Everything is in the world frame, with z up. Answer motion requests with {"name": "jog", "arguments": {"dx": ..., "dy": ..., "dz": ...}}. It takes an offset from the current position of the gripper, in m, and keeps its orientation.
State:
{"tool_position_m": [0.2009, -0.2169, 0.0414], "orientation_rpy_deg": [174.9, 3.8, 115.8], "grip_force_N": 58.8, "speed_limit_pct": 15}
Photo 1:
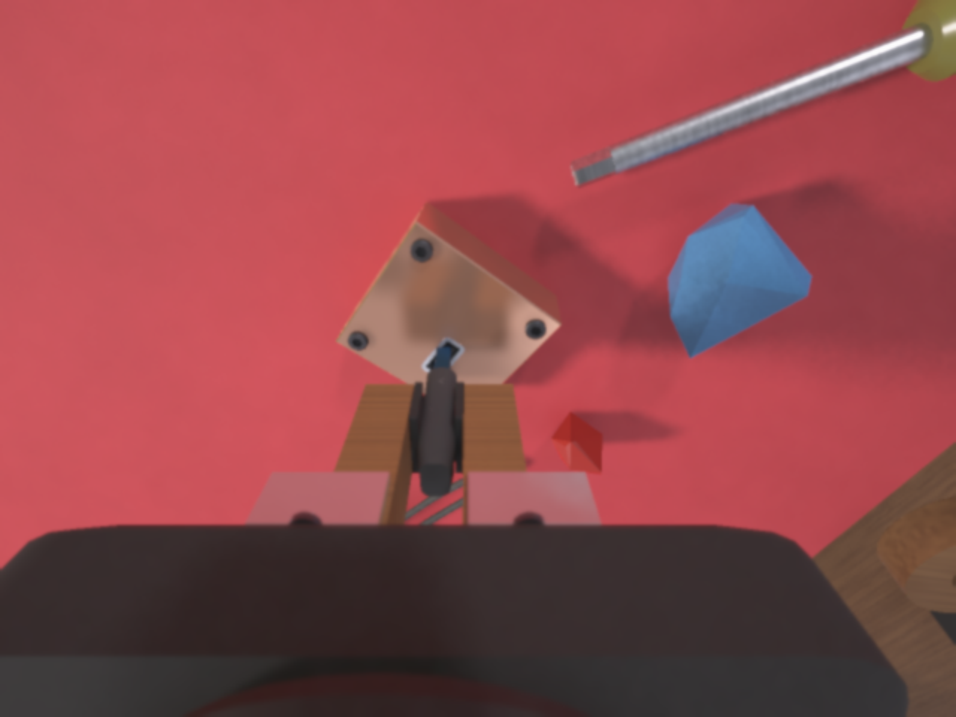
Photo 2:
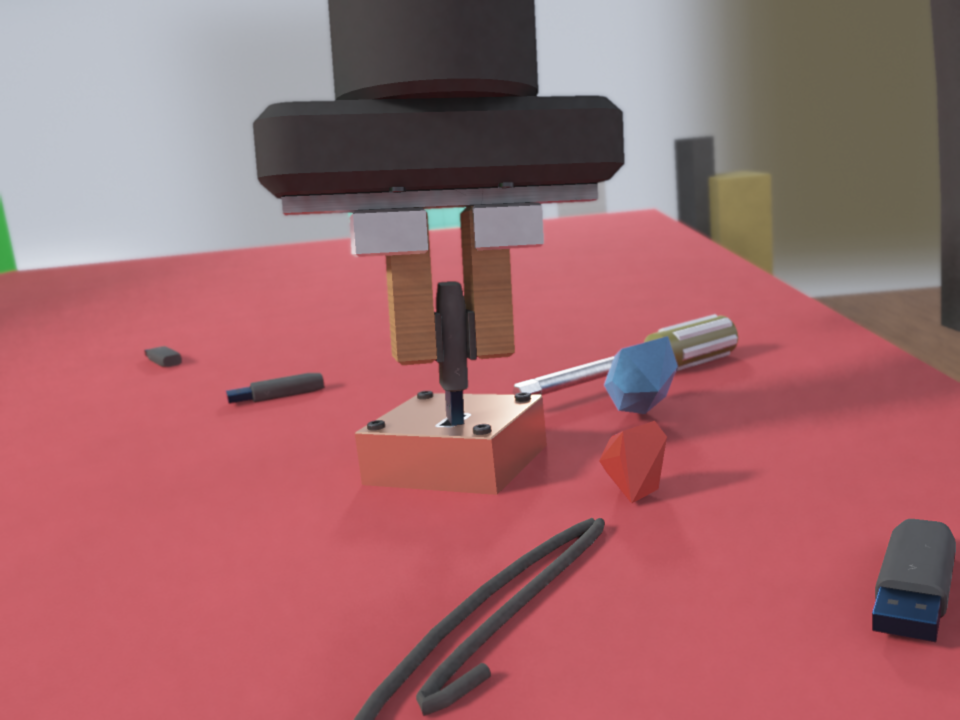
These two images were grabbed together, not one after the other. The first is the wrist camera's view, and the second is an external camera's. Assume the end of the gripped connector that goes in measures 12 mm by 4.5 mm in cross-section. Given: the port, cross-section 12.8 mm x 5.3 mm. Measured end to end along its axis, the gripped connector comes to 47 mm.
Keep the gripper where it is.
{"name": "jog", "arguments": {"dx": 0.0000, "dy": 0.0000, "dz": 0.0000}}
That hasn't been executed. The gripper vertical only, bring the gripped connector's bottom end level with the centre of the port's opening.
{"name": "jog", "arguments": {"dx": 0.0000, "dy": 0.0000, "dz": -0.0003}}
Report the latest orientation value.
[174.9, 3.8, 115.8]
